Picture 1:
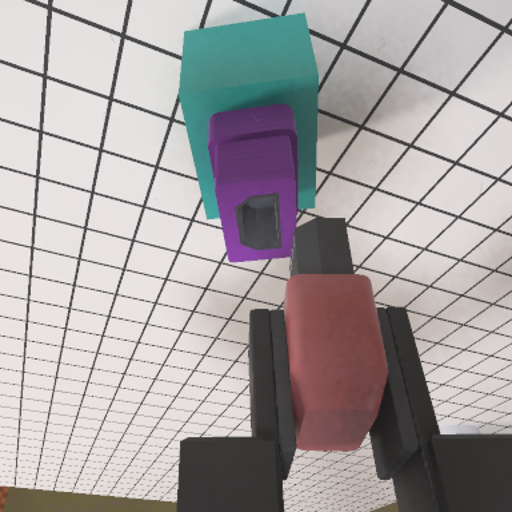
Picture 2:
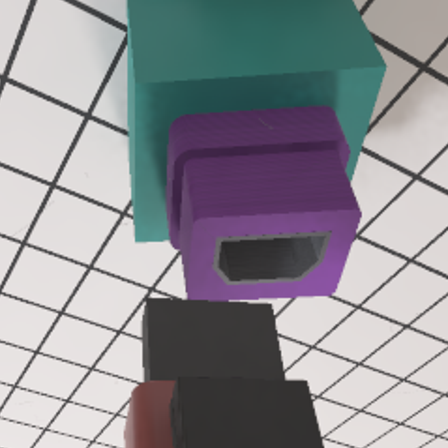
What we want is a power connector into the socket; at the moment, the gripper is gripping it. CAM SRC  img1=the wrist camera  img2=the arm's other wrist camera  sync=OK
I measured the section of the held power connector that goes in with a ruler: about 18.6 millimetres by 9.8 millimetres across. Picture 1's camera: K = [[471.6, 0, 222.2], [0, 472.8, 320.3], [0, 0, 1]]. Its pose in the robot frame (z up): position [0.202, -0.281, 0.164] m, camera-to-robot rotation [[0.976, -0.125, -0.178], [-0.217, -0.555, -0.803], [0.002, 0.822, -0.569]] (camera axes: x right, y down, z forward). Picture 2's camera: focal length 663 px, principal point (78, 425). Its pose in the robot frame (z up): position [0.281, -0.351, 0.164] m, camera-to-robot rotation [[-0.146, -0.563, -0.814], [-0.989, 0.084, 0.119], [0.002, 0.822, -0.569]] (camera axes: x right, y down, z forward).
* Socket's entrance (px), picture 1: (259, 224)
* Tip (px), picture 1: (314, 249)
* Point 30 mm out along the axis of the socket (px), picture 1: (264, 311)
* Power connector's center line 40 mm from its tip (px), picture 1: (332, 422)
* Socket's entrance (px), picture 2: (268, 259)
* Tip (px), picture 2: (202, 321)
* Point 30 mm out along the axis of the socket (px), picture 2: (298, 384)
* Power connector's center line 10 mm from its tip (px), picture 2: (207, 373)
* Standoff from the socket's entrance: 26.4 mm
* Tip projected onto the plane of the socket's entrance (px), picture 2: (186, 211)
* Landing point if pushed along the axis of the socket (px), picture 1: (302, 171)
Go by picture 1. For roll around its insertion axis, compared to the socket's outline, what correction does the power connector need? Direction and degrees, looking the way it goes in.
Counterclockwise 7°
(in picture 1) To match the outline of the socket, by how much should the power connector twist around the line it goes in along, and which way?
Anticlockwise, 7°.
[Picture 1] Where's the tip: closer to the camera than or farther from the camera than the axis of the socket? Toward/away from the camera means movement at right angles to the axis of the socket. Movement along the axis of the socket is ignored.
Closer
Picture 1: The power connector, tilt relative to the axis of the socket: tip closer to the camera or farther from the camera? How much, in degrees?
Farther, 2°
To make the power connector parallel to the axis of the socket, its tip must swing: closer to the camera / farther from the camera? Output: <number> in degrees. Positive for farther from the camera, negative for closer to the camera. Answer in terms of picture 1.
-2
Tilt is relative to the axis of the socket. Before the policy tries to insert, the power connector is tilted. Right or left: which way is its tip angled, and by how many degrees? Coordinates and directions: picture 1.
Right, 2 degrees
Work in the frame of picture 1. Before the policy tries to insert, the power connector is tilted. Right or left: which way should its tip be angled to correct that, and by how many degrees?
Left, 2 degrees
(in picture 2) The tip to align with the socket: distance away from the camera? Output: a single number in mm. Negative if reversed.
15.9
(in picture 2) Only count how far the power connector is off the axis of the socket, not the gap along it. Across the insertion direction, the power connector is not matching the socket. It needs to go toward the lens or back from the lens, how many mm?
Back from the lens, 15.9 mm.
